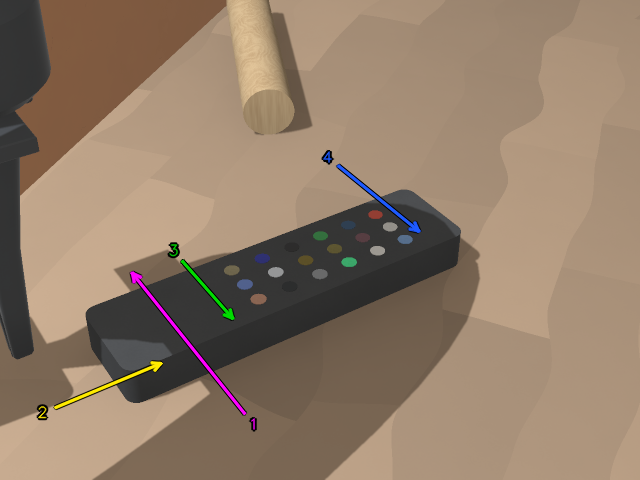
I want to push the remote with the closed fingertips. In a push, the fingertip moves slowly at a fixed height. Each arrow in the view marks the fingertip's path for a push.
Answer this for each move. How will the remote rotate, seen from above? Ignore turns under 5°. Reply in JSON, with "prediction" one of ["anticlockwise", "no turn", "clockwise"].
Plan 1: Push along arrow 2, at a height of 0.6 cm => {"prediction": "no turn"}
